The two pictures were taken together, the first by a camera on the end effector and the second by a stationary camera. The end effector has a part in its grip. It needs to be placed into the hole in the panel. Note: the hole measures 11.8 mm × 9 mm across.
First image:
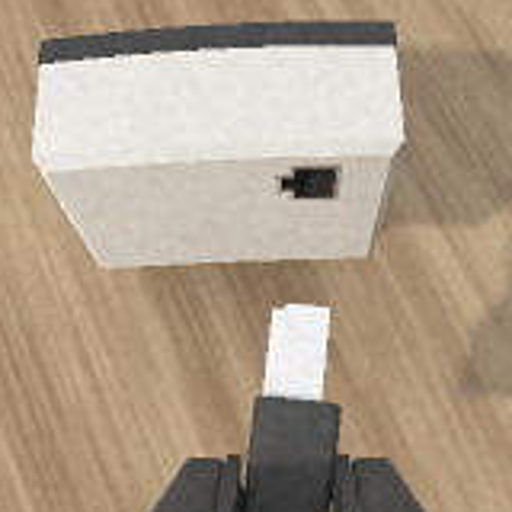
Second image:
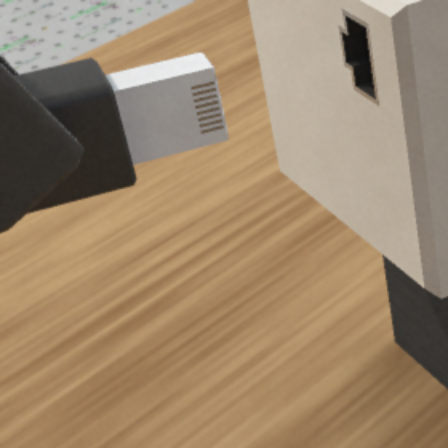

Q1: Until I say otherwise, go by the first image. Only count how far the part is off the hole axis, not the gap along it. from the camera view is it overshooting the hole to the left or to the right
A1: to the left
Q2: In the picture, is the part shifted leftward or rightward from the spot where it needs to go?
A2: It's shifted leftward.
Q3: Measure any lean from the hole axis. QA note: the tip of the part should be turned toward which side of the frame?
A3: Left
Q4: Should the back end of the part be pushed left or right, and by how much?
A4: Right, 8°
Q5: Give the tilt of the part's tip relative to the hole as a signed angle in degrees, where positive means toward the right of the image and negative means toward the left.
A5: +8°
